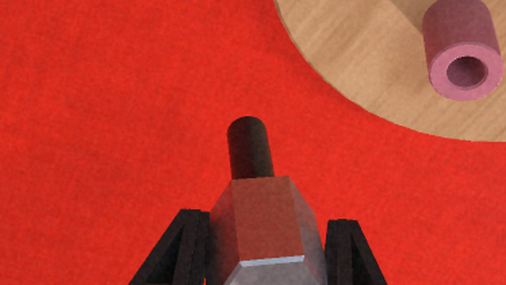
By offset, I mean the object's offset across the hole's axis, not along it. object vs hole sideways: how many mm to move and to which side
40.6 mm, right

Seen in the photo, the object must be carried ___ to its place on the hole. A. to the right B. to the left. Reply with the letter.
A

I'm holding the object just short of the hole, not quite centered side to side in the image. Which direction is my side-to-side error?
Leftward.

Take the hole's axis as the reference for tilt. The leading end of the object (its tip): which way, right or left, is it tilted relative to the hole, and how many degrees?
Left, 11°

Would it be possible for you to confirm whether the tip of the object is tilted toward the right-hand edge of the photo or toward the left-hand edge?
It is tilted toward the left-hand edge.

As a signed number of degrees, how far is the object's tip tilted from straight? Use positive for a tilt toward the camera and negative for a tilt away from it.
-8°

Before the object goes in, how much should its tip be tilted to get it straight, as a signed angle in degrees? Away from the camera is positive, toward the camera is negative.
-8°
